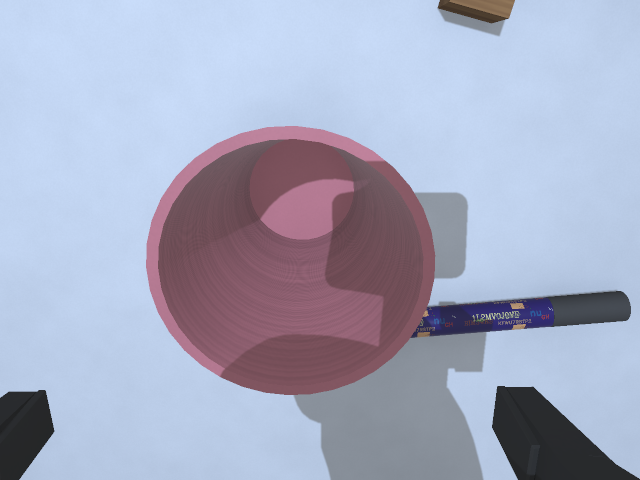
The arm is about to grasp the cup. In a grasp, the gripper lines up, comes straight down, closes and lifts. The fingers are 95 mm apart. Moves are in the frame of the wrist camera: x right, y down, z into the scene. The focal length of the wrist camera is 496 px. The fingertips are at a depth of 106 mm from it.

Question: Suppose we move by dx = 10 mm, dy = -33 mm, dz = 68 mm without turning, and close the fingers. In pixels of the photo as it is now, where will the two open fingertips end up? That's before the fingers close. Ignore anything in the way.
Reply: [184, 251] and [454, 249]

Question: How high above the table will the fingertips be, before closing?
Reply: 85 mm

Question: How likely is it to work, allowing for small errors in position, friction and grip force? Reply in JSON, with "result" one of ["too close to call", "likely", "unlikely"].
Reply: {"result": "unlikely"}

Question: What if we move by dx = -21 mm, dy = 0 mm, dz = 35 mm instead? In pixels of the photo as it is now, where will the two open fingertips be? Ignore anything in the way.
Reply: [43, 367] and [375, 364]
